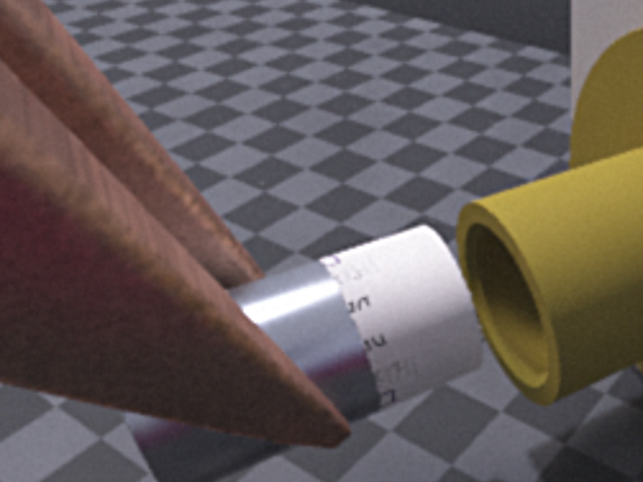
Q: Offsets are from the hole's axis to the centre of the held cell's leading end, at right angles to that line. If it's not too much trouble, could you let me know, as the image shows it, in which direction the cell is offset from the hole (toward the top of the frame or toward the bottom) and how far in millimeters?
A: Toward the top of the frame, 5.8 mm
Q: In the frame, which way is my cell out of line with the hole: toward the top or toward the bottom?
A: top
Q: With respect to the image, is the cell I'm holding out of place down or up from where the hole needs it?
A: up
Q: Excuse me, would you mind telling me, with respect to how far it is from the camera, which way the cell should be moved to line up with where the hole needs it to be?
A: Nearer the camera
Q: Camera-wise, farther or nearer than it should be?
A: Farther
